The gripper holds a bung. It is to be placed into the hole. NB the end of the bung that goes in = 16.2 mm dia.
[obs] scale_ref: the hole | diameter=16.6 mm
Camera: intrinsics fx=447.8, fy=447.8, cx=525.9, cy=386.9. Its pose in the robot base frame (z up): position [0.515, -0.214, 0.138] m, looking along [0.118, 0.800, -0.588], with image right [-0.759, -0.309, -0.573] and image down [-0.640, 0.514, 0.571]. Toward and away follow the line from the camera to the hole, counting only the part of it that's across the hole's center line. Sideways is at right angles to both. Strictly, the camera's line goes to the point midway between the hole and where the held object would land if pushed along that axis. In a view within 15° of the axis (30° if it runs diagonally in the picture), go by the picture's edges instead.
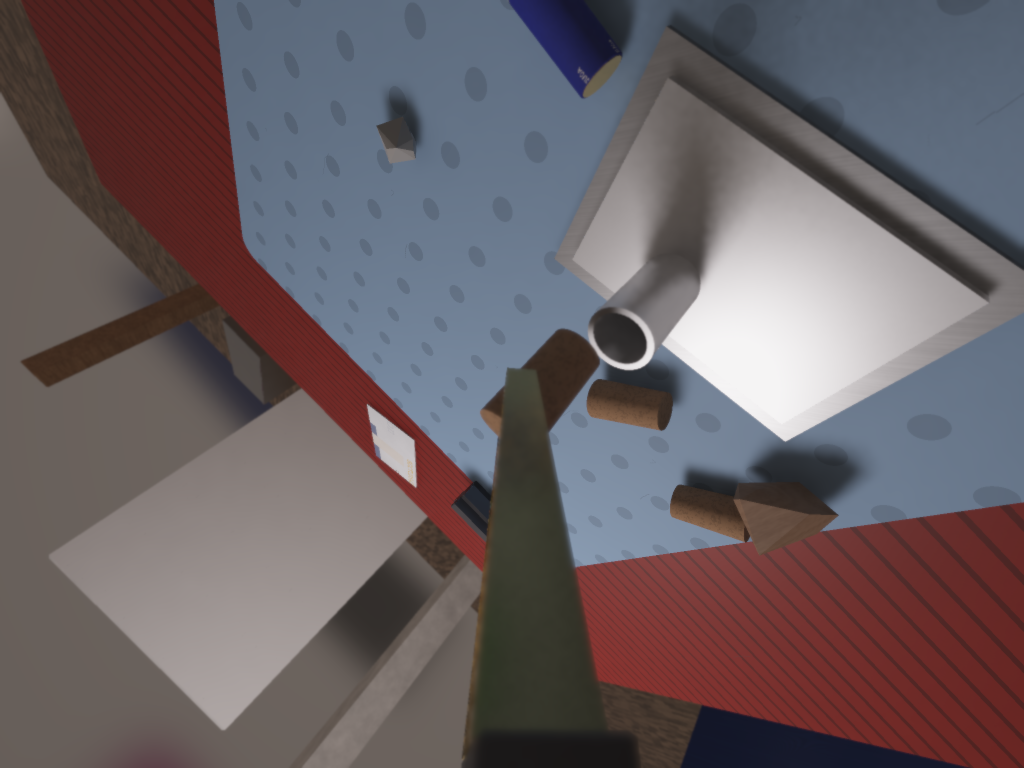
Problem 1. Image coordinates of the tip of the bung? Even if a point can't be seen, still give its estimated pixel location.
[576, 349]

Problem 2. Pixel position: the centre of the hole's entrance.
[619, 339]

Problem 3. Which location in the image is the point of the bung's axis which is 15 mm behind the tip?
[543, 388]

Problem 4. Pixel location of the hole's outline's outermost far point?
[604, 354]

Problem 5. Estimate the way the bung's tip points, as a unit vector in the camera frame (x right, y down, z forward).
[0.62, -0.71, 0.34]

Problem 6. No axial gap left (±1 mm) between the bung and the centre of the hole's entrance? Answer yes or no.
no

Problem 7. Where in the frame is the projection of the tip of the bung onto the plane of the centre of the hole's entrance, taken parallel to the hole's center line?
[593, 332]

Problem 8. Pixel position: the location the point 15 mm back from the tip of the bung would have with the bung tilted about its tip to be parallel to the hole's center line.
[546, 380]

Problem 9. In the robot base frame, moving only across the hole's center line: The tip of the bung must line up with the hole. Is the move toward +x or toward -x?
-x

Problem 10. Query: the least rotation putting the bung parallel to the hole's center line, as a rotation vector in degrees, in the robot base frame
[16, 2, 0]

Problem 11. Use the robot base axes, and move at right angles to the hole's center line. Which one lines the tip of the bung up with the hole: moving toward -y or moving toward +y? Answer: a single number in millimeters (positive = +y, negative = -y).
-4.2

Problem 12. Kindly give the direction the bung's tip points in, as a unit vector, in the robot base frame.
[0.03, -0.28, -0.96]

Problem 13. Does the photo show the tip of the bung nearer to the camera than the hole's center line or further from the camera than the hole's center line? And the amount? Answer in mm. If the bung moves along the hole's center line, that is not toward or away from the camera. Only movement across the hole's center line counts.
further, 4.8 mm

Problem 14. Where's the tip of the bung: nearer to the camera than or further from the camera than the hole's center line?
further

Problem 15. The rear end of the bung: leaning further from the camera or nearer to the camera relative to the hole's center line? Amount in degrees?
further, 16 degrees

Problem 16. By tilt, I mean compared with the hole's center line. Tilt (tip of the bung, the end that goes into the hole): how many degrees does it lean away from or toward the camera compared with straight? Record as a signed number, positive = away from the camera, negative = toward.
-16°

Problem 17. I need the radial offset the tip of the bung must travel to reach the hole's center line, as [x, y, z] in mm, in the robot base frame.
[-7.1, -4.2, 0.0]
